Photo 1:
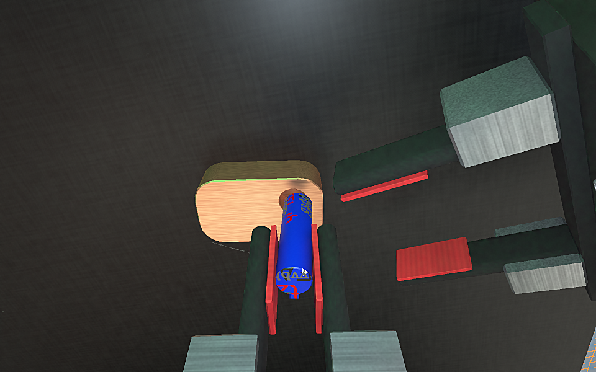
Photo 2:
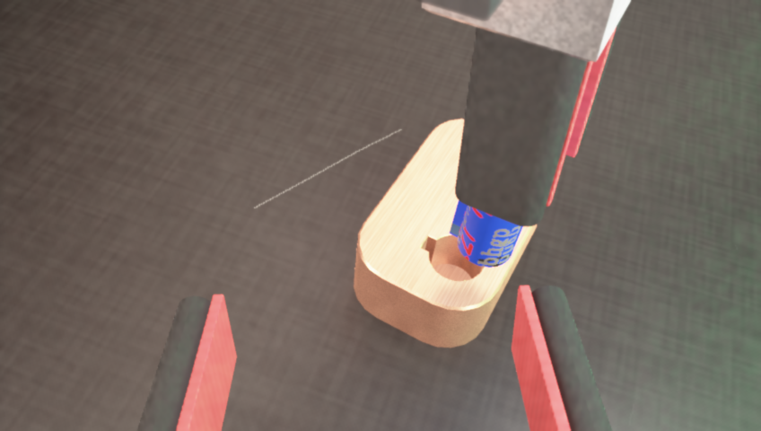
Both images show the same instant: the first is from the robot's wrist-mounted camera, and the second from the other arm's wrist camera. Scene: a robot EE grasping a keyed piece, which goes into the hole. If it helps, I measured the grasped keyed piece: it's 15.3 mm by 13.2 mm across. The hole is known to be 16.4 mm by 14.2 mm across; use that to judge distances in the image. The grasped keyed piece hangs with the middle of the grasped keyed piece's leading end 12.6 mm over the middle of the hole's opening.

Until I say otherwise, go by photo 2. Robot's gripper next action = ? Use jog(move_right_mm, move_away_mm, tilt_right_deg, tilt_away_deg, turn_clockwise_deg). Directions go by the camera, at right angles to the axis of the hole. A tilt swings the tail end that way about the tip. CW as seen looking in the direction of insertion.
jog(-5.7, 3.7, -1, -2, 0)
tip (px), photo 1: [297, 204]
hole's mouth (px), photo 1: [292, 201]
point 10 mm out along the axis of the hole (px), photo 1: [292, 212]
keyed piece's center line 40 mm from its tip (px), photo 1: [294, 264]
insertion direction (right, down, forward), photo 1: [-0.01, -0.51, 0.86]
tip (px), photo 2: [484, 245]
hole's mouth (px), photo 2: [456, 256]
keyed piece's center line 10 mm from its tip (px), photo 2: [494, 218]
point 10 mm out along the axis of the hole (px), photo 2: [463, 233]
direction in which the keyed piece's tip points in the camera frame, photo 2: [-0.10, 0.64, 0.76]
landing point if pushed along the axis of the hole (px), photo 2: [474, 275]
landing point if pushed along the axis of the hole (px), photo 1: [297, 190]

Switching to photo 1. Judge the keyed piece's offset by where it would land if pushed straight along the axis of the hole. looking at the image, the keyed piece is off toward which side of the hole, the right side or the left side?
the right side

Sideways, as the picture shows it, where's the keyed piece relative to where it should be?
Too far right
